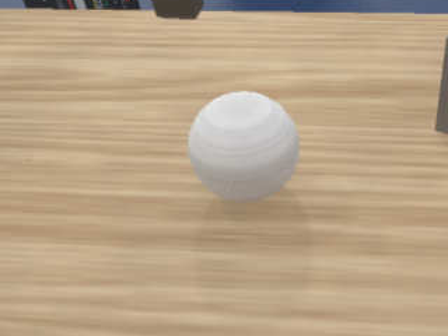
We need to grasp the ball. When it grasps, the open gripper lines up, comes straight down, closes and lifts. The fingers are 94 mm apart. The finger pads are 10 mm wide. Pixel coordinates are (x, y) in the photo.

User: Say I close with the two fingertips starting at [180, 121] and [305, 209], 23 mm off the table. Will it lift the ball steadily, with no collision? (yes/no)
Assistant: yes
